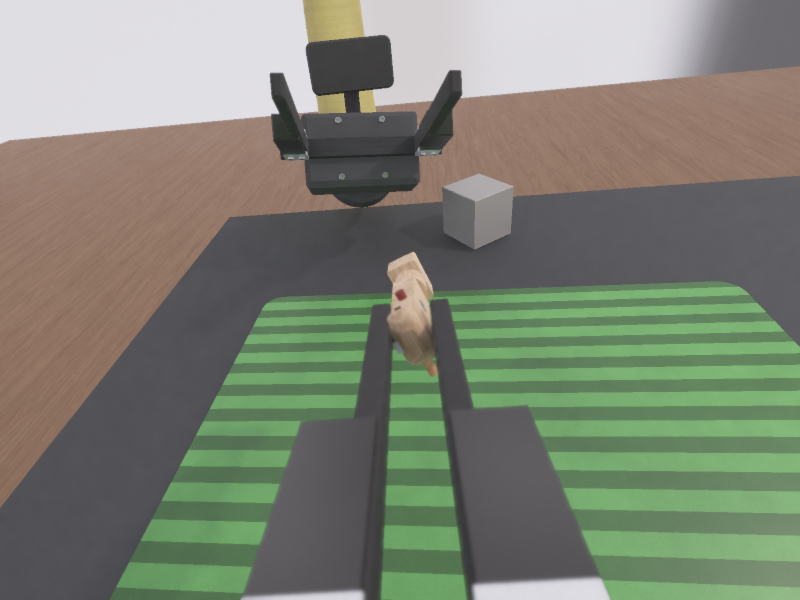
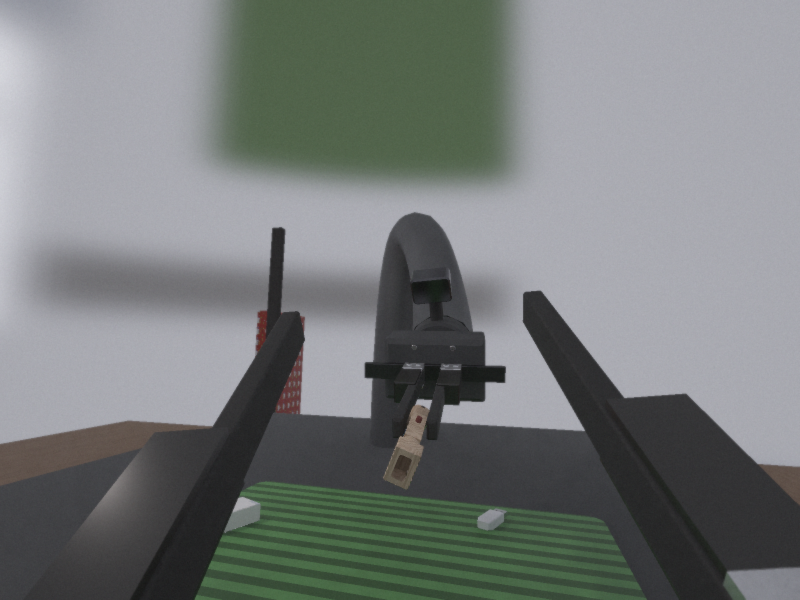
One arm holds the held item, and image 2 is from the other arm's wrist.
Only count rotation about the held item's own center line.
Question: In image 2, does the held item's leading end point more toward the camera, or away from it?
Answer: Toward
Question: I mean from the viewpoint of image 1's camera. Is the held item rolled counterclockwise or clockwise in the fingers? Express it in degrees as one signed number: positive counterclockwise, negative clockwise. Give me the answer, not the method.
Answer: 22
